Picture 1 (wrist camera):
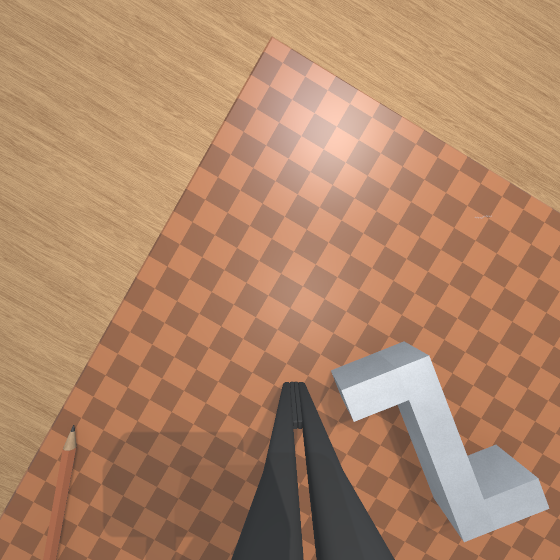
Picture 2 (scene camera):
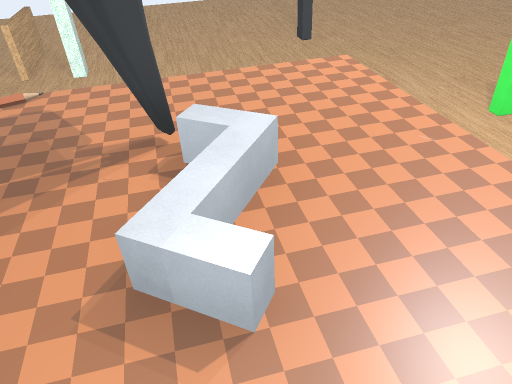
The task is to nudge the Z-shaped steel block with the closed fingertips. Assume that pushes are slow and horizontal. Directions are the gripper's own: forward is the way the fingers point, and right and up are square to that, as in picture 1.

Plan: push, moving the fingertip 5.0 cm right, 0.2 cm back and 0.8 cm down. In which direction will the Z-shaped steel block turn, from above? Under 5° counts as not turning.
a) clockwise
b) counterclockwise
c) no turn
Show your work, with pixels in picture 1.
The push goes from (293, 384) to (371, 395).
In picture 1, it goes mostly right.
The center of mass is at (431, 434). Projected to the push's height, it's at (424, 426).
The push's line passes above the center of mass.
Pushing right, above the center of mass, turns it clockwise.
Answer: a
